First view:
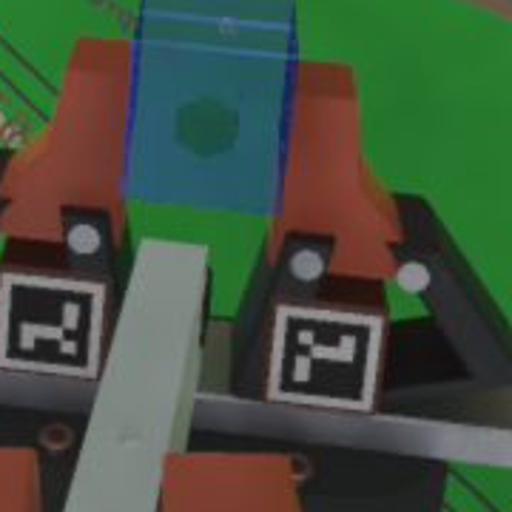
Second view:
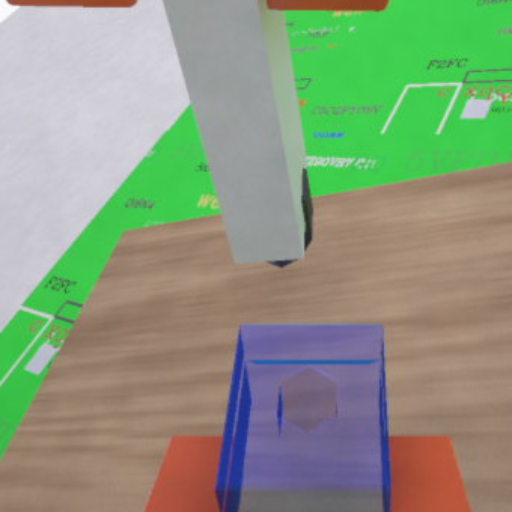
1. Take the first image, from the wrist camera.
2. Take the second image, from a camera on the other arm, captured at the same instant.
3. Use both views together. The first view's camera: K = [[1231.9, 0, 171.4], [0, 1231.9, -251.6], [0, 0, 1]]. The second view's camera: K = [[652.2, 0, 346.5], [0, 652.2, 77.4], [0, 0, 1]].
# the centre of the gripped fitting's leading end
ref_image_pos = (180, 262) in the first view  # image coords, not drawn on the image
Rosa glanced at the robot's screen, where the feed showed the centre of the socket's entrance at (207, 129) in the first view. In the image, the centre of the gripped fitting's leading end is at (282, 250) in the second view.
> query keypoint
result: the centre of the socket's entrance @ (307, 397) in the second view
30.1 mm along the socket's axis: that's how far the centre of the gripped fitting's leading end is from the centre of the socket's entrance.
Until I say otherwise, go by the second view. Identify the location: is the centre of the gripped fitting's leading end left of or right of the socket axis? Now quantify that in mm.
Left, 2 mm
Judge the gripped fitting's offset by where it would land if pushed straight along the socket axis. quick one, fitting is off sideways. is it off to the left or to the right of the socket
to the left
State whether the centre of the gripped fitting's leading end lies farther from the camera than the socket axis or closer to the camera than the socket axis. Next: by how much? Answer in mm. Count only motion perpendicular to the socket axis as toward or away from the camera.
0 mm
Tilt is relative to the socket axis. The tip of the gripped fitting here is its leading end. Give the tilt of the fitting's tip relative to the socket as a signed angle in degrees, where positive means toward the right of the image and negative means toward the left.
+5°
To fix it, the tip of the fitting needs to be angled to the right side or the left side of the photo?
It needs to be angled to the left side.
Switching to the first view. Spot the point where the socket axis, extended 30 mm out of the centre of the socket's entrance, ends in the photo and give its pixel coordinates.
(196, 266)
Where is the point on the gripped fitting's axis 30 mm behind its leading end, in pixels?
(132, 474)
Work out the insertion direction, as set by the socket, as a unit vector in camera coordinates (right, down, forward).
[0.07, -0.20, 0.98]
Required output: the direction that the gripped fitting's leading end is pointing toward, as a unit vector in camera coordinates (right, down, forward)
[0.15, -0.20, 0.97]
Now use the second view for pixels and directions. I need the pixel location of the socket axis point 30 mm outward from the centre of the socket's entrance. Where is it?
(298, 253)
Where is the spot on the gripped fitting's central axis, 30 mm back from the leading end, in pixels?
(235, 20)
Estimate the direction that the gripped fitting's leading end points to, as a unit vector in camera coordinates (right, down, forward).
[0.08, 0.81, 0.58]
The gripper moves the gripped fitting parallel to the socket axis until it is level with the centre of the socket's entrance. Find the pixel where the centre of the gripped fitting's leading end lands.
(294, 395)
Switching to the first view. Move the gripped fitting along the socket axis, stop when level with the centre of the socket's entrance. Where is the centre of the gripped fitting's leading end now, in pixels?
(194, 125)
